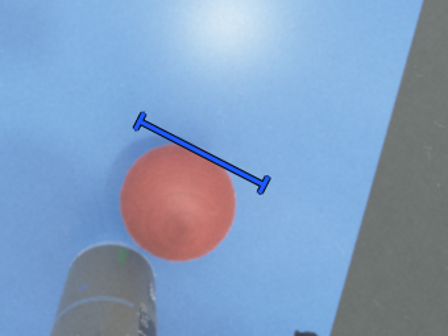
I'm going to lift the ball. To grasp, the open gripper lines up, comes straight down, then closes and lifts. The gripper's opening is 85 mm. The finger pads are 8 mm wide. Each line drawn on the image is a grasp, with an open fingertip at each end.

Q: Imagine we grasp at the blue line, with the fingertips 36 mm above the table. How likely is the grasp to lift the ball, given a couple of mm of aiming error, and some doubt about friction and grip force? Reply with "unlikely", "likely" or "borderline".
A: unlikely
